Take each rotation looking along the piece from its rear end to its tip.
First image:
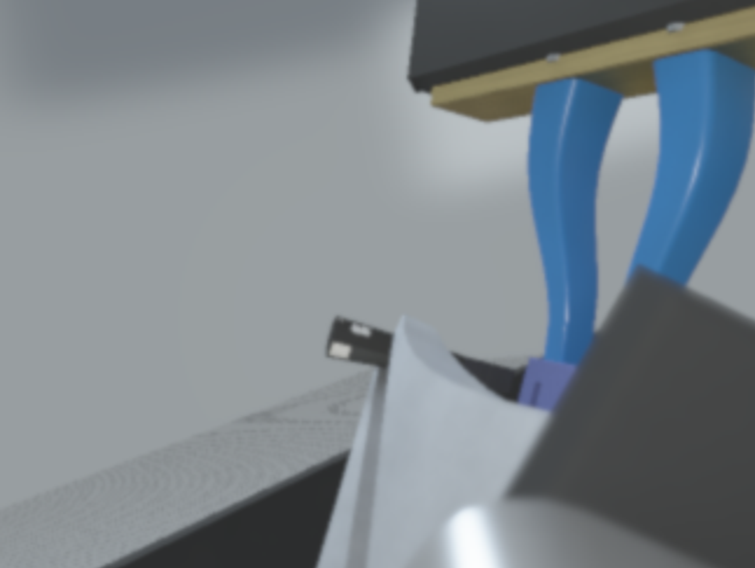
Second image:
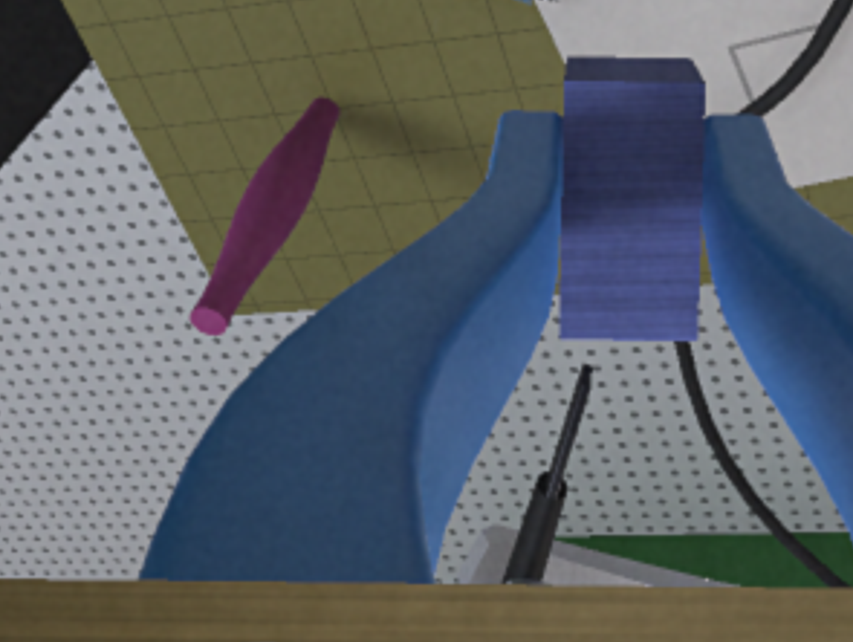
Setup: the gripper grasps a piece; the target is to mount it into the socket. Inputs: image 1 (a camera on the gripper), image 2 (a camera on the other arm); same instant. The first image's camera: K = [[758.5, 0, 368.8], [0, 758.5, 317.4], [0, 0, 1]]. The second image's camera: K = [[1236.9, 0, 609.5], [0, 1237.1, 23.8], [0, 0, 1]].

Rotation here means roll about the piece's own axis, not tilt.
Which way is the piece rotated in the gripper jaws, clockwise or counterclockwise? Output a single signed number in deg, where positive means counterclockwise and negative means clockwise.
21

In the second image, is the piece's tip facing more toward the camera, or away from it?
toward
